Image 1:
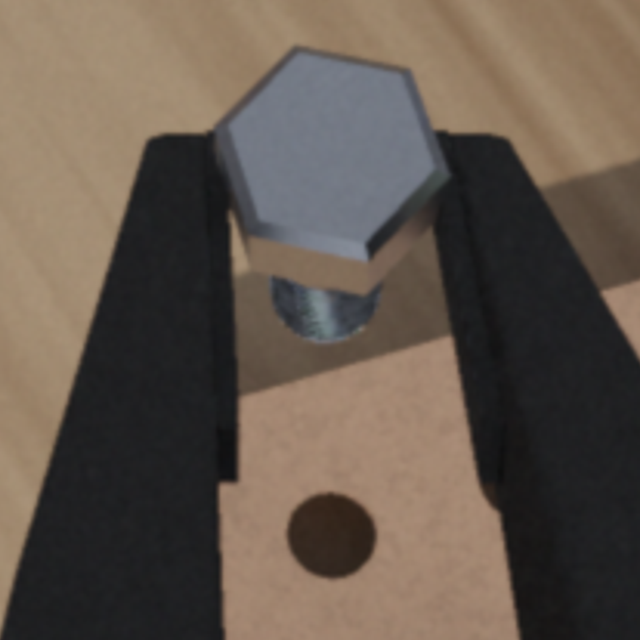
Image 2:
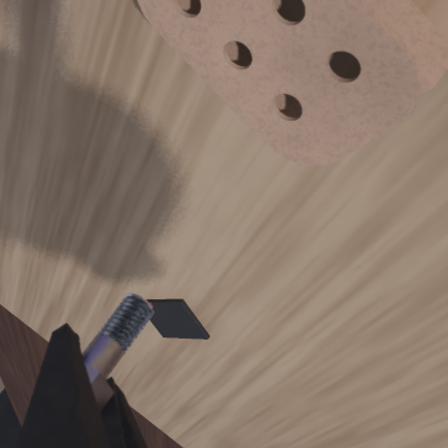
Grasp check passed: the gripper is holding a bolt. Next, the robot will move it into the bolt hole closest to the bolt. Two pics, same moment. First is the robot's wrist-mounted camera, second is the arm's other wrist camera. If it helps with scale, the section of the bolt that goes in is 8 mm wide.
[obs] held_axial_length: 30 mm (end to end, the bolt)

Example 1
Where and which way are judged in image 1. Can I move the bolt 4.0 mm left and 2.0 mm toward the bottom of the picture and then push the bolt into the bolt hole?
No. That move goes the wrong way. Tilt the bolt's back end 2 deg right, pivoting on its tip. Move the bolt 4.0 mm right and 2.0 mm toward the bottom of the picture. Then guide it straight in.
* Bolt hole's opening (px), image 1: (331, 533)
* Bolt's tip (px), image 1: (324, 290)
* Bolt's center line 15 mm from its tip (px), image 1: (327, 223)
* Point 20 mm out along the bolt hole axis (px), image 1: (343, 485)
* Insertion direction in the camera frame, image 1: [0.01, 0.41, 0.91]
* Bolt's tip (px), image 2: (140, 304)
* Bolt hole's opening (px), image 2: (287, 107)
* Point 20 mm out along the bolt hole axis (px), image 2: (249, 153)
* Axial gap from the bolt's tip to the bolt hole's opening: 71.2 mm
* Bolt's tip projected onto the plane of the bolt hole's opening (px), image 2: (288, 121)
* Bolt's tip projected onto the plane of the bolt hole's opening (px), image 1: (288, 512)
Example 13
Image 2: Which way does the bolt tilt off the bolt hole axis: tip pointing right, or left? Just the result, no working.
Left
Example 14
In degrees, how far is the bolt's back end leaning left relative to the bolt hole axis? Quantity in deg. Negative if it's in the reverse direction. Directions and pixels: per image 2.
-2
